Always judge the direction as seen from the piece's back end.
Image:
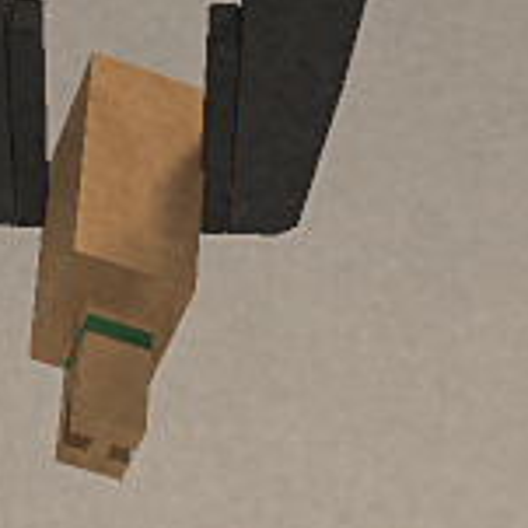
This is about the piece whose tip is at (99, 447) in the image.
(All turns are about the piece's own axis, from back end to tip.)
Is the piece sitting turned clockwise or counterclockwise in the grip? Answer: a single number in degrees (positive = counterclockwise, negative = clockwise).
+19
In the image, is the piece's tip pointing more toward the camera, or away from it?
Toward
